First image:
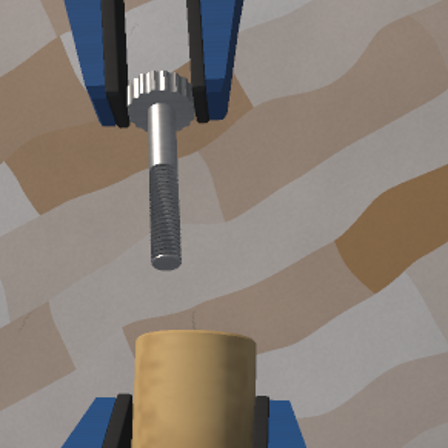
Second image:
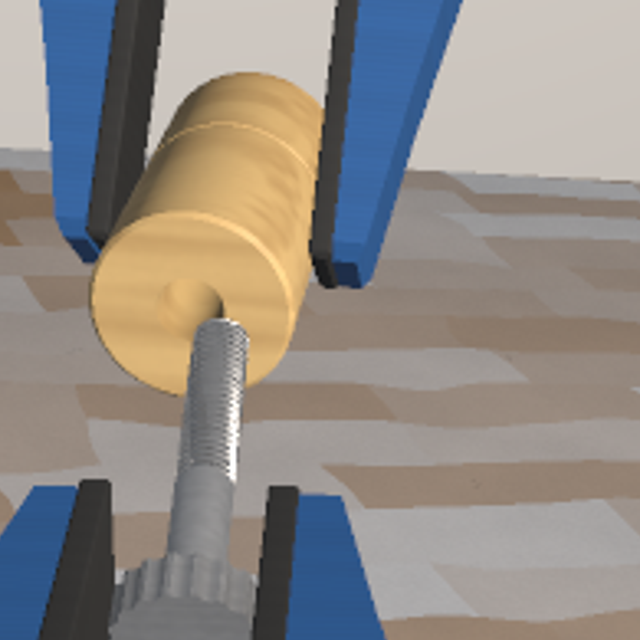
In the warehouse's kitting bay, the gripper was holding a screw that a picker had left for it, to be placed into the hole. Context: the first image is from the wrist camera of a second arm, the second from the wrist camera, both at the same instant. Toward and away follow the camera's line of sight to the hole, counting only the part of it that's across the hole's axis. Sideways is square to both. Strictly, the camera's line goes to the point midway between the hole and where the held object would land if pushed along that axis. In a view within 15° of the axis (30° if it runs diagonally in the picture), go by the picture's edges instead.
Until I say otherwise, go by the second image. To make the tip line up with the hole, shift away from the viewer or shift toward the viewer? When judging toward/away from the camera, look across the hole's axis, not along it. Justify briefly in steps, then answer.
The second image: tip at (221, 337), hole at (190, 309)
The first image: tip at (166, 263), hole at (196, 340)
Let g be the gap along the axis, d the offset away from the second image's camera, and s the offset to the right in the second image
s ≈ 2.8 mm
In the second image it looks 1.0 mm out along the axis: 0.48 g + 0.88 d - 0.02 s = 1.0
In the first image it looks 9.7 mm out along the axis: 0.99 g - 0.16 d - 0.07 s = 9.7
Solving: g = 9.4 mm, d = -3.9 mm
Answer: away
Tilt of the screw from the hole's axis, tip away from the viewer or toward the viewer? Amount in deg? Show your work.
Tip at (221, 337)
20 mm back along its center line: (196, 553)
If it were straight, that would be at (166, 485)
The difference has a component of 59.7 px away from the viewer
At about 13.47 px/mm, that's 59.7 / 13.47 = 4.4 mm
Its back end leans asin(4.4 / 20) = 13° that way, so its tip points toward the viewer
Answer: toward, 13 deg
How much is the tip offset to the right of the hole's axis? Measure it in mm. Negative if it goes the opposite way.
2.8
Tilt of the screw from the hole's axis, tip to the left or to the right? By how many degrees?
left, 10 deg
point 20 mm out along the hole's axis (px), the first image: (200, 192)
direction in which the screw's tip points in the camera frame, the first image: [0.07, 0.92, -0.39]
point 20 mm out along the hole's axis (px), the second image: (135, 442)
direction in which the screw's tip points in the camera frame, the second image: [0.02, -0.69, 0.72]
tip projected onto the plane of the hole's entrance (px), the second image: (242, 280)
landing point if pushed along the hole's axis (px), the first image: (164, 335)
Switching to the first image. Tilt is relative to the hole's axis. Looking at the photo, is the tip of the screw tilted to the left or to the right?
To the right.
